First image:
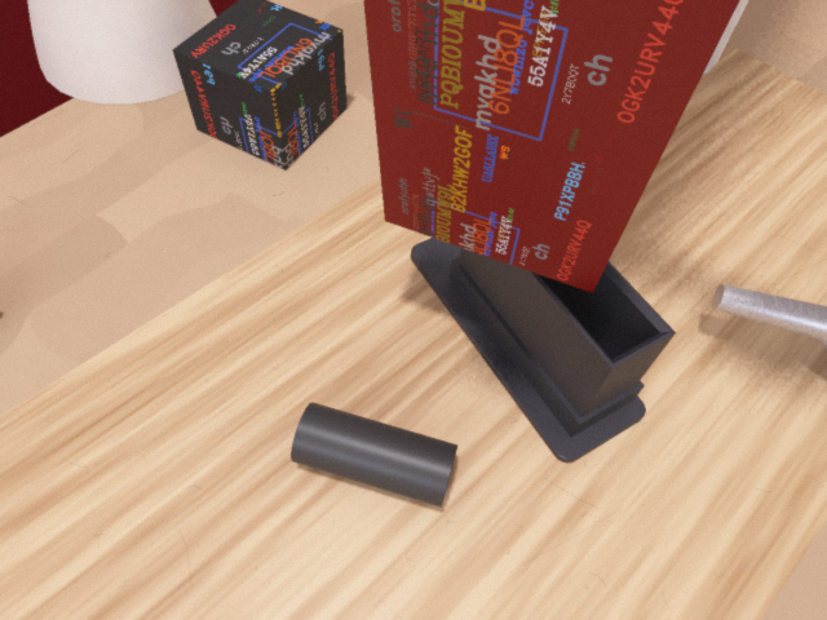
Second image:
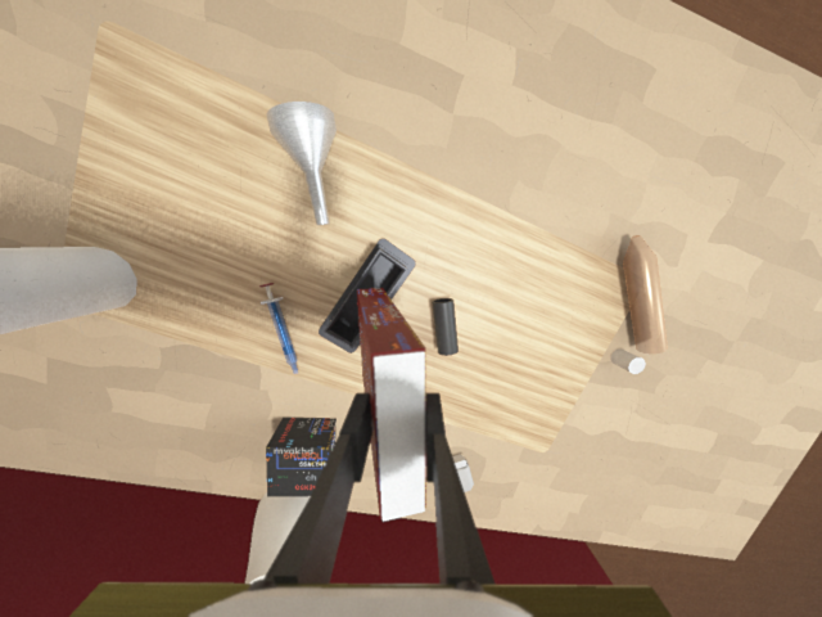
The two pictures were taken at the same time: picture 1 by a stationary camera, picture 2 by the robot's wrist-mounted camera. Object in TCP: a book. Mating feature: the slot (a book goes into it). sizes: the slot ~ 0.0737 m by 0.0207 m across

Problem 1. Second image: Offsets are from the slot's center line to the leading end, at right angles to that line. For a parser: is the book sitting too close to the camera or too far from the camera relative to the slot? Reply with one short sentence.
It is too far from the camera.
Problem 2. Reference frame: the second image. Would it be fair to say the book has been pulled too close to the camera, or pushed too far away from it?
pushed
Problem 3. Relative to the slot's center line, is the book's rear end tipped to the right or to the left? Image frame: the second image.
right
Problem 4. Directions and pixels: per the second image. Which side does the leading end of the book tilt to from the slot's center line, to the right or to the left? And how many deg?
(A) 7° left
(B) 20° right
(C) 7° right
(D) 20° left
A
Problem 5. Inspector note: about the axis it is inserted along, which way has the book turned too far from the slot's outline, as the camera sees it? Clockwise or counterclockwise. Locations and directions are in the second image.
counterclockwise
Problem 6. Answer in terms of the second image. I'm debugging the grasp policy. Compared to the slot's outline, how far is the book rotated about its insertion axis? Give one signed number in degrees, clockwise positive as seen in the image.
-37°
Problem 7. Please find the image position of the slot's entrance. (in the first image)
(565, 261)
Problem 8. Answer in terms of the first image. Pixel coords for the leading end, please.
(494, 235)
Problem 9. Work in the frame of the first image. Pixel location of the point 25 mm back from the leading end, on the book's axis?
(503, 188)
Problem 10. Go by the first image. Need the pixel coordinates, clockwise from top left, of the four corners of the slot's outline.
(481, 202), (526, 183), (662, 329), (613, 357)
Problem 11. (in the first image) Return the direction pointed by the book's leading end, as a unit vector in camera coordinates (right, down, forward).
[0.02, 0.45, 0.89]
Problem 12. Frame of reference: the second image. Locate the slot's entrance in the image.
(365, 300)
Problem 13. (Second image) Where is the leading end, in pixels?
(372, 333)
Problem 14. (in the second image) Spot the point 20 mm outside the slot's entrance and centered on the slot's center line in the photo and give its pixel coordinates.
(363, 306)
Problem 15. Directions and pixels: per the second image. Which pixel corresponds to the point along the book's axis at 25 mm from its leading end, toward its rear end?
(375, 344)
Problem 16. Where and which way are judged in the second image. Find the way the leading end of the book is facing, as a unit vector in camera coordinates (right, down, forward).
[-0.23, -0.25, 0.94]
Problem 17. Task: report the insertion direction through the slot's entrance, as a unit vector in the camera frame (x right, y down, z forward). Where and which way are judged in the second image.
[-0.10, -0.24, 0.96]
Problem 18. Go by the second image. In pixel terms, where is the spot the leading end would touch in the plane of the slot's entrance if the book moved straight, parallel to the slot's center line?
(372, 330)
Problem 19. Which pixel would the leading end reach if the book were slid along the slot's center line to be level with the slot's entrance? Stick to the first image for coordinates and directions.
(492, 246)
